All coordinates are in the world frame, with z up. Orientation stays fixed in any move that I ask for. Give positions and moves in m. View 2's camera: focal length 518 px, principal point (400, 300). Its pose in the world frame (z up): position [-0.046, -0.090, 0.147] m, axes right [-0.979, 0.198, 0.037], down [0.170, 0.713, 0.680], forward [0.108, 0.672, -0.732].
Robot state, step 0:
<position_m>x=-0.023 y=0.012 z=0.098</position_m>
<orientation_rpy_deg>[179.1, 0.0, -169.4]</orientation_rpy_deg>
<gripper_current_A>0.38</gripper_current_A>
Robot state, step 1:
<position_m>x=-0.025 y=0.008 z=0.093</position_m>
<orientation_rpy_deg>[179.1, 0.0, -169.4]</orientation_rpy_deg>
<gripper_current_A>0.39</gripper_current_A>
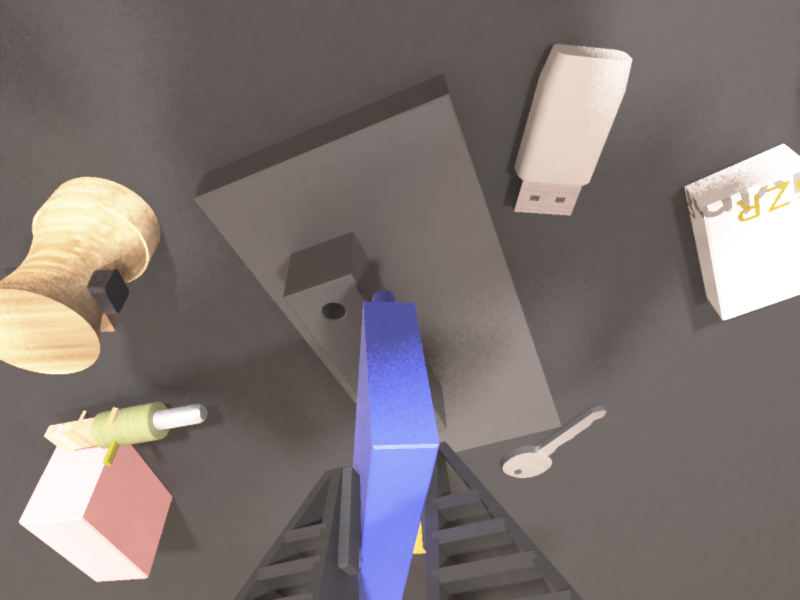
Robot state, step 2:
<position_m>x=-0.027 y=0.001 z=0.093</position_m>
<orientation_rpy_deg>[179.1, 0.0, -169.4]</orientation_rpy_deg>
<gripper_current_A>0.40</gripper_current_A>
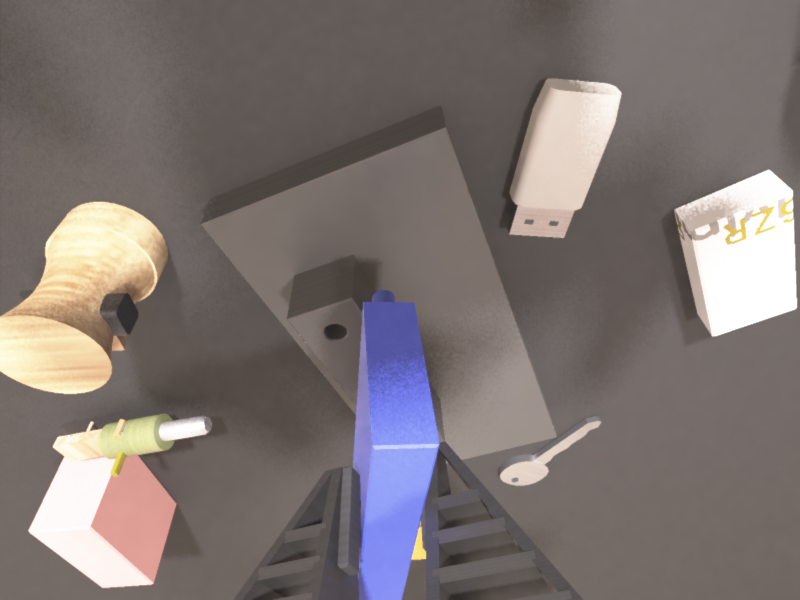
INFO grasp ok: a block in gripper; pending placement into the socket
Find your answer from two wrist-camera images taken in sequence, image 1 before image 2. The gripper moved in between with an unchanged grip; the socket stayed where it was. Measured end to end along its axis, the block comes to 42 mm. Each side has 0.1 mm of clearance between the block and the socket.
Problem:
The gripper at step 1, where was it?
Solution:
x=-0.025 y=0.008 z=0.093

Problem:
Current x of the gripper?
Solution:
-0.027

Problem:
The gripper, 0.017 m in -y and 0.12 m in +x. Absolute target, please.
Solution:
x=0.093 y=-0.016 z=0.093
